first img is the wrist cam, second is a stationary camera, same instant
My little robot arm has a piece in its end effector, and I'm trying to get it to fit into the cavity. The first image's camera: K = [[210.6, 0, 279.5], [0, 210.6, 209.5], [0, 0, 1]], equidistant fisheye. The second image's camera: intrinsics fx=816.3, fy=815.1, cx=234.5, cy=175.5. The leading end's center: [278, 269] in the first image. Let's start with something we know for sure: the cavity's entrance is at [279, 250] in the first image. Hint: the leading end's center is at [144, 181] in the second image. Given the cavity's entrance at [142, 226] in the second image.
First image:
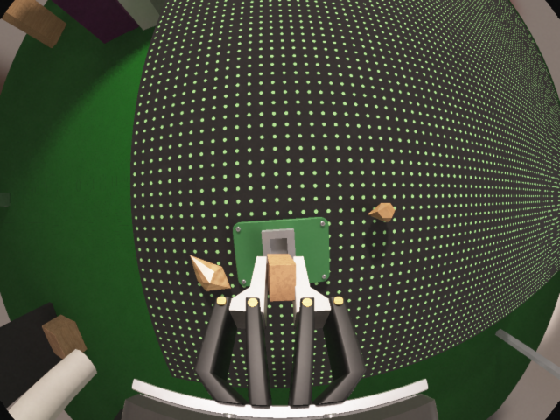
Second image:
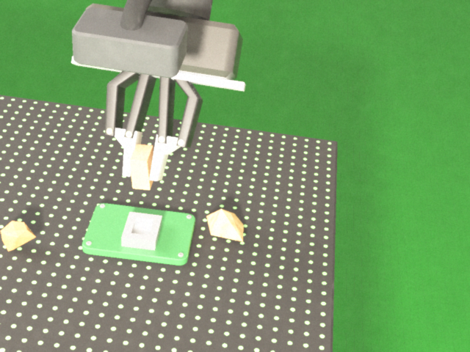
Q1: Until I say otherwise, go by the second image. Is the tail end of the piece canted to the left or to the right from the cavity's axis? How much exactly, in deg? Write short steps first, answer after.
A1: Leading end at [144, 181]
20 mm back along its center line: [142, 161]
If it were straight, that would be at [145, 160]
The difference has a component of 2.9 px to the left
At about 1.32 px/mm, that's 2.9 / 1.32 = 2.2 mm
Its tail end leans asin(2.2 / 20) = 6° that way, so its leading end points to the right
=> Left, 6 degrees

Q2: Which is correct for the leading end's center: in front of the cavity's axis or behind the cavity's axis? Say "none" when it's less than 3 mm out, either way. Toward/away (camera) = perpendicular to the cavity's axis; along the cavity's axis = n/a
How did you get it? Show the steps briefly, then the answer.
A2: The second image: leading end at [144, 181], cavity at [142, 226]
The first image: leading end at [278, 269], cavity at [279, 250]
Let g be the gap along the axis, d the offset away from the second image's camera, and s the offset to the right in the second image
s ≈ 0.7 mm
In the second image it looks 35.1 mm out along the axis: 0.78 g + 0.63 d = 35.1
In the first image it looks 12.1 mm out along the axis: 0.25 g + 0.94 d + 0.23 s = 12.1
Solving: g = 44.2 mm, d = 0.9 mm
=> none

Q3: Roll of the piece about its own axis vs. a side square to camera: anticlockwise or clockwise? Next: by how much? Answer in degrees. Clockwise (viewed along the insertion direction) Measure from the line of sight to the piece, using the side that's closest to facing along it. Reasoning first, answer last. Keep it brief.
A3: Across its leading end, its midline runs from [136, 180] to [152, 182]
Square to the camera, that would run from [135, 182] to [153, 180]
So it's rolled about 18° clockwise
=> Clockwise, 18 degrees
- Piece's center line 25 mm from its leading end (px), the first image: [282, 281]
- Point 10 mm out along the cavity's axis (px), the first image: [278, 253]
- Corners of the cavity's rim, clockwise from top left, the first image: [269, 238], [286, 237], [288, 261], [271, 262]
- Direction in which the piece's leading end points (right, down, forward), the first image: [-0.10, 0.02, 1.00]
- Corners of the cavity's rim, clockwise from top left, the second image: [135, 217], [153, 219], [148, 235], [131, 233]
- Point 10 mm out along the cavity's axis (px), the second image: [142, 216]
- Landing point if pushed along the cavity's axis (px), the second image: [143, 225]
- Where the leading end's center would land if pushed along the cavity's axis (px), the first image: [278, 251]
